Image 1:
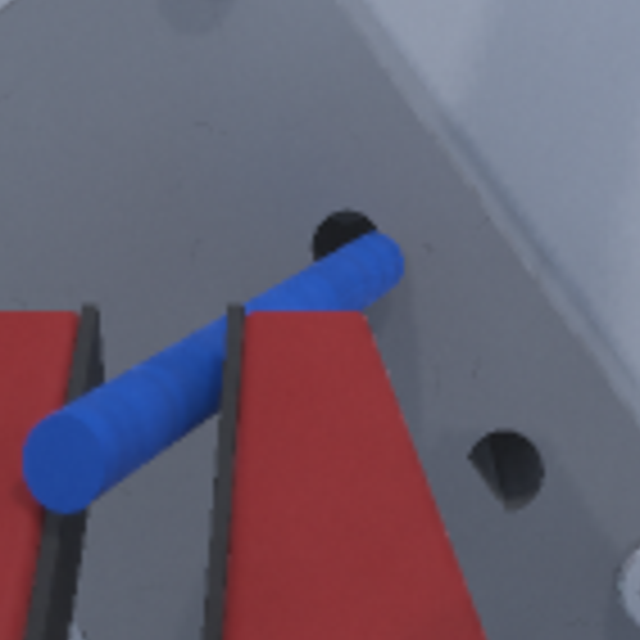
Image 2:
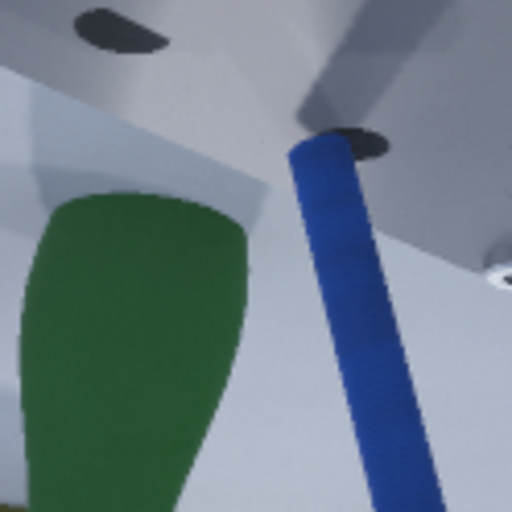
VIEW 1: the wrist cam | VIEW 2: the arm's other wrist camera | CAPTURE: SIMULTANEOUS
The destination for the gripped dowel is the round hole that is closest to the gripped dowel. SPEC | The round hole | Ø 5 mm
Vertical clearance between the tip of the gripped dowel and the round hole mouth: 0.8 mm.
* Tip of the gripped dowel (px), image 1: (376, 262)
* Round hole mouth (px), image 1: (347, 247)
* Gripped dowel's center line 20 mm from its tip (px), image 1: (274, 327)
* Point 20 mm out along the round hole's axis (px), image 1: (348, 328)
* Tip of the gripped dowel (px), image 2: (318, 149)
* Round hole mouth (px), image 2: (352, 144)
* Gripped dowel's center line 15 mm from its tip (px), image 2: (373, 365)
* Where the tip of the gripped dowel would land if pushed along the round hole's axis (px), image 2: (319, 138)
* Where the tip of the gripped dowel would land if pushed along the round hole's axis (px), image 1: (376, 260)

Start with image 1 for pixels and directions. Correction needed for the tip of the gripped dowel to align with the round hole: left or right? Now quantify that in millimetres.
2.0 mm left

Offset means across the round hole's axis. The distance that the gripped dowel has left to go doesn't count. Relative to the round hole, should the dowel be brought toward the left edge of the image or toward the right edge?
It should be brought toward the left edge.

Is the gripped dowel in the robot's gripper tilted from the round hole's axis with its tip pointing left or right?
Right

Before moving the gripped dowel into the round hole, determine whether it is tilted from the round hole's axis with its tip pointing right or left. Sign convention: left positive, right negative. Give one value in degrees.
-18

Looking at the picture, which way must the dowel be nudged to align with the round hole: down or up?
Up

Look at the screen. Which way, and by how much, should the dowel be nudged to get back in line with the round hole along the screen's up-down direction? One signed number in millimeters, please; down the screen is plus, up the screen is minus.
-0.9 mm

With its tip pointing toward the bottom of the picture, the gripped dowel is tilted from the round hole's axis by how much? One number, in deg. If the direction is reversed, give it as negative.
+2

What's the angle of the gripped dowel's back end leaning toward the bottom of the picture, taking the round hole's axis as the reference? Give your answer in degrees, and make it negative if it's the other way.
-2
